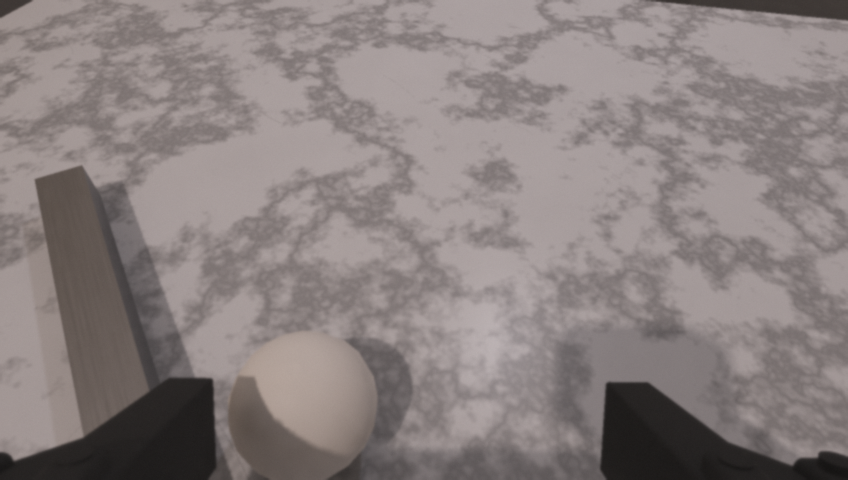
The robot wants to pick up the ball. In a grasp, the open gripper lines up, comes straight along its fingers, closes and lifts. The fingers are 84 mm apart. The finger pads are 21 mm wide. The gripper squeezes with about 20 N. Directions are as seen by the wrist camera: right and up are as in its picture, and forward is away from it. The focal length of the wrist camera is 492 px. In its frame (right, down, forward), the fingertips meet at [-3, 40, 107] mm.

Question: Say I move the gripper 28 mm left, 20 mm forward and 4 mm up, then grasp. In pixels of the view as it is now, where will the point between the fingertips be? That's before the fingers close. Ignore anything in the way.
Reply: [304, 382]

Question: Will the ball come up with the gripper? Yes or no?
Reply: Yes
